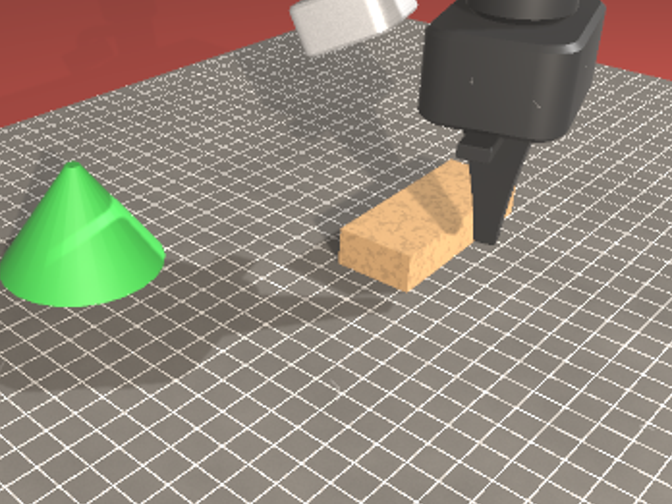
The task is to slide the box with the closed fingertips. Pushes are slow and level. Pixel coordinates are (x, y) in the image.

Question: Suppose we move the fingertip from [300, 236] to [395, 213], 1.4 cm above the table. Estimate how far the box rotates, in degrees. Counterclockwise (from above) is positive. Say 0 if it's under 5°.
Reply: 11
